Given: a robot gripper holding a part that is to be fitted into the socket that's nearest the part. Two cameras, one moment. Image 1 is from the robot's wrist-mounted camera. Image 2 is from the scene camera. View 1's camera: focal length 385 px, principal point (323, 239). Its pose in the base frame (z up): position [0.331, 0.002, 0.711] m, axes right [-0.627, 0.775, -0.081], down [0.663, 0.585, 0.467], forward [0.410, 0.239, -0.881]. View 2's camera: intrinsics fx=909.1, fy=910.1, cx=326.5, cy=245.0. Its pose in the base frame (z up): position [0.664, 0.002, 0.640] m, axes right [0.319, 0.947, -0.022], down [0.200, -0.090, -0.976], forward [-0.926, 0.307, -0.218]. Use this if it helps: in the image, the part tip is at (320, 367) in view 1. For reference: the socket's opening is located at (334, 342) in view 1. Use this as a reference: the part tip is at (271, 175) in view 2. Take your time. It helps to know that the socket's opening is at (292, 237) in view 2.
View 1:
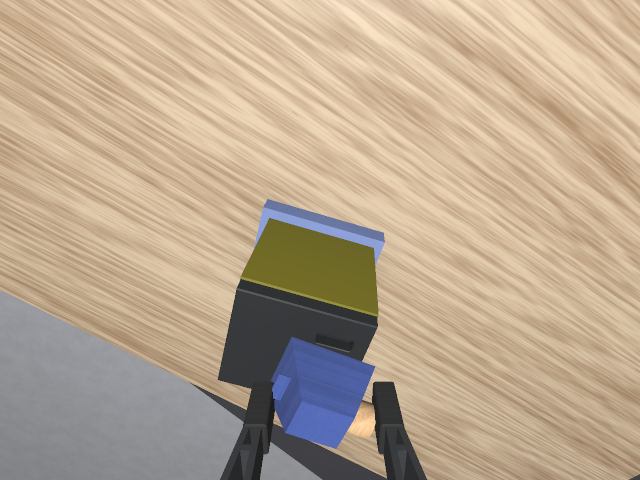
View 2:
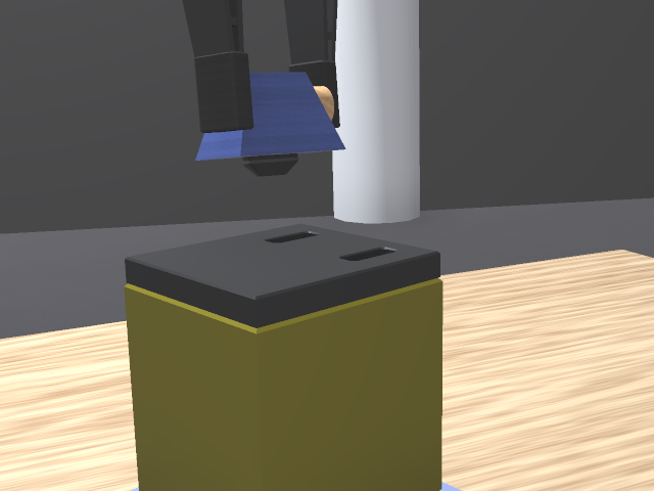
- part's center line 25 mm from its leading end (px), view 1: (319, 420)
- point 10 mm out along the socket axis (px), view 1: (333, 359)
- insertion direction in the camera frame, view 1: [0.08, -0.47, 0.88]
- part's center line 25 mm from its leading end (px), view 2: (264, 83)
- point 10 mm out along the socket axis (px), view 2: (291, 201)
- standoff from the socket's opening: 17.7 mm
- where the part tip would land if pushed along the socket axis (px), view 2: (274, 239)
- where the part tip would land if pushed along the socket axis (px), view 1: (323, 335)
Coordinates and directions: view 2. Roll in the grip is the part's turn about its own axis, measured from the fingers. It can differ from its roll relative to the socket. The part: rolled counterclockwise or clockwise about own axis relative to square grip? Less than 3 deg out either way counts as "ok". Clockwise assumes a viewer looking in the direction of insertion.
clockwise
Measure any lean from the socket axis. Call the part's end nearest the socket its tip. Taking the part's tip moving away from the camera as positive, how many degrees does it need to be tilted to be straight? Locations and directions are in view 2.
8°
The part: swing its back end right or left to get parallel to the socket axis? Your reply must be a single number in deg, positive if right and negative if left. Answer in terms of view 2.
+3
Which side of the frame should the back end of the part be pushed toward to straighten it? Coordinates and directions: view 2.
Right
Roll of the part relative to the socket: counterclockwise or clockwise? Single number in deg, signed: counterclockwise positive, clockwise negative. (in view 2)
-7
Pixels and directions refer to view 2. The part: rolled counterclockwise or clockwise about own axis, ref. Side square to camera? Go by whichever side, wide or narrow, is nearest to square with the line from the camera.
counterclockwise
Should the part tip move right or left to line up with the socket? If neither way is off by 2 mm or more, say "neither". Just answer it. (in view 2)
right
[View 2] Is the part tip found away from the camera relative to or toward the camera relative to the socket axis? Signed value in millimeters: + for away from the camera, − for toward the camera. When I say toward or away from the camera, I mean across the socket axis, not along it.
-1.8
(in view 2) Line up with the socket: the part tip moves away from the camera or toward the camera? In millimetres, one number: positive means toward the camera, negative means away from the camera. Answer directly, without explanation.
-1.8
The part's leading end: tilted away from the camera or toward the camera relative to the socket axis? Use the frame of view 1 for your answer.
away
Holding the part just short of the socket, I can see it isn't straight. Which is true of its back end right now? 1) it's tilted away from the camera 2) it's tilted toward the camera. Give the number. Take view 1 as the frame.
2
